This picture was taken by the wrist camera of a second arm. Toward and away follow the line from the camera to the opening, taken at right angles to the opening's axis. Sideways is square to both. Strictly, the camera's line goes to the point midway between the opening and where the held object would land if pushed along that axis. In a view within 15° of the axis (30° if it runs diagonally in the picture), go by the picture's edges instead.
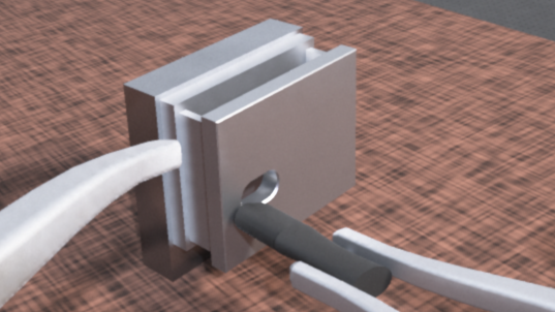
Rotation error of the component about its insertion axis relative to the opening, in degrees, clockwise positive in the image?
+24

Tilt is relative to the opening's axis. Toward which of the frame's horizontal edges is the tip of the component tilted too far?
Toward the top edge

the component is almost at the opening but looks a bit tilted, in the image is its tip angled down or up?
its tip is angled up.

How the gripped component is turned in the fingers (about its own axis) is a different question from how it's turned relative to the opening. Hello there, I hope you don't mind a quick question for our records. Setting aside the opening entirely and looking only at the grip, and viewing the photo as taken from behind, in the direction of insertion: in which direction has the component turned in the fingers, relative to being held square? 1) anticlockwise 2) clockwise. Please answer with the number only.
2

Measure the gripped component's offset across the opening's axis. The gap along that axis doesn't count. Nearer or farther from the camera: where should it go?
farther

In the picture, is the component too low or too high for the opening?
It's too low in the picture.
